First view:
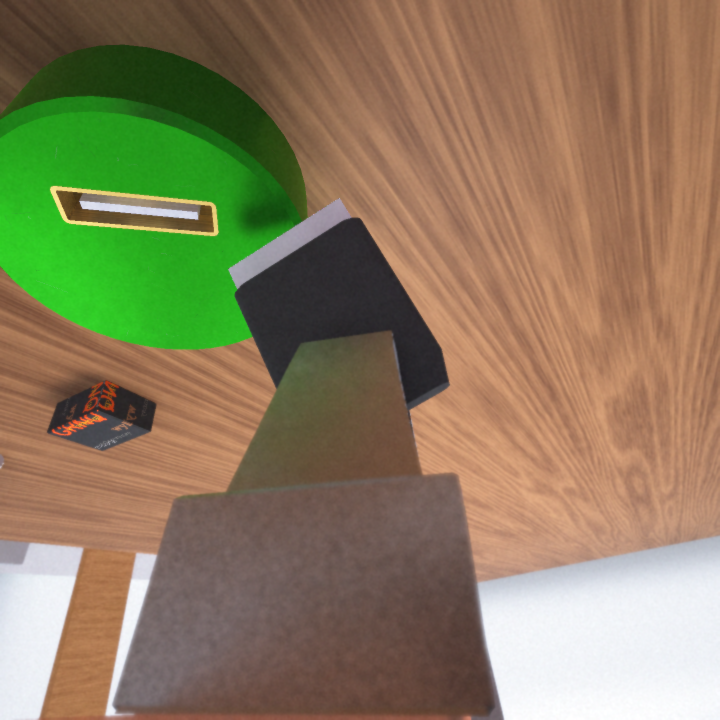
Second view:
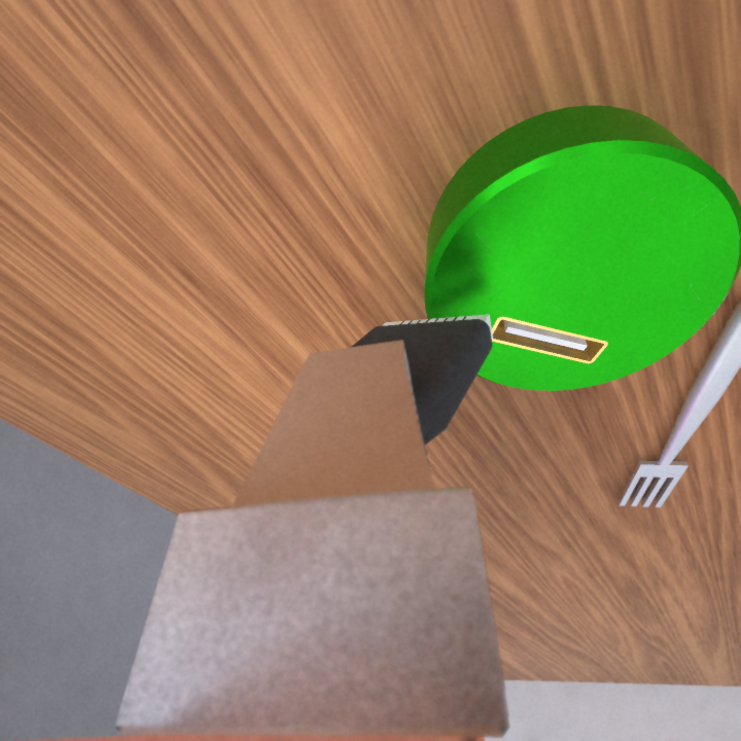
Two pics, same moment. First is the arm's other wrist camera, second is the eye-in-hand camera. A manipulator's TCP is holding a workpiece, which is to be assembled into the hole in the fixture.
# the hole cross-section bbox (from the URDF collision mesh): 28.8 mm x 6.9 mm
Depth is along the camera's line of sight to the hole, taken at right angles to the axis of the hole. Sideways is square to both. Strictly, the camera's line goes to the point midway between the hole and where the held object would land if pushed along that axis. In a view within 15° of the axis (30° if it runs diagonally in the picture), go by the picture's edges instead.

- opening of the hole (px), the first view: [140, 212]
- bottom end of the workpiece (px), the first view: [288, 240]
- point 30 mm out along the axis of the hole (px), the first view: [103, 321]
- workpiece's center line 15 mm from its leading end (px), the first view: [317, 294]
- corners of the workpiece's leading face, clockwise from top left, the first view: [227, 268], [339, 197], [347, 213], [242, 279]
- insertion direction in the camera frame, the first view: [-0.12, -0.80, 0.58]
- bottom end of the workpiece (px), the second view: [436, 329]
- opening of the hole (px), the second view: [546, 340]
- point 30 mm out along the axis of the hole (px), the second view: [570, 432]
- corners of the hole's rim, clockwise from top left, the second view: [501, 318], [604, 343], [590, 361], [490, 338]
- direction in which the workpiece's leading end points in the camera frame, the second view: [0.46, -0.44, 0.77]
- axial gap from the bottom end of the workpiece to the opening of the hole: 5.4 mm
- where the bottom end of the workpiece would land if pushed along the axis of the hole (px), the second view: [436, 316]
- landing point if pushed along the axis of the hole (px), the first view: [288, 224]
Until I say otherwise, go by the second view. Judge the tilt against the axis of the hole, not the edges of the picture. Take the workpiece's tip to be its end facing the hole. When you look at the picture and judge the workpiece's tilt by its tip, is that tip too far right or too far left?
The tip is too far right.
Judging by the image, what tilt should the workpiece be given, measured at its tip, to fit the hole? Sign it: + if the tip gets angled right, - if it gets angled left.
-16°
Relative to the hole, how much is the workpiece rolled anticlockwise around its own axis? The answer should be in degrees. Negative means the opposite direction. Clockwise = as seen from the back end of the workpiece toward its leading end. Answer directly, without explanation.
32
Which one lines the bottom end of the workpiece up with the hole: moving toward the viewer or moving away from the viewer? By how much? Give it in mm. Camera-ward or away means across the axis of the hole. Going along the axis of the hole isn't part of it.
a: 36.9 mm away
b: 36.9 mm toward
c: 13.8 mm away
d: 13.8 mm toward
c
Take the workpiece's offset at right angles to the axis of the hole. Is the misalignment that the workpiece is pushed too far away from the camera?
No
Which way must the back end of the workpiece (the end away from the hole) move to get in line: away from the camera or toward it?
Away from the camera
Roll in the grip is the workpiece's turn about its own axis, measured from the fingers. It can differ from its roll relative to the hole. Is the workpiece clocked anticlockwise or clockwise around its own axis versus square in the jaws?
anticlockwise
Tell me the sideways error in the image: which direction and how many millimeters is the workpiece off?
Left, 27.2 mm
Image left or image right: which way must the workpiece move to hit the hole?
Image right
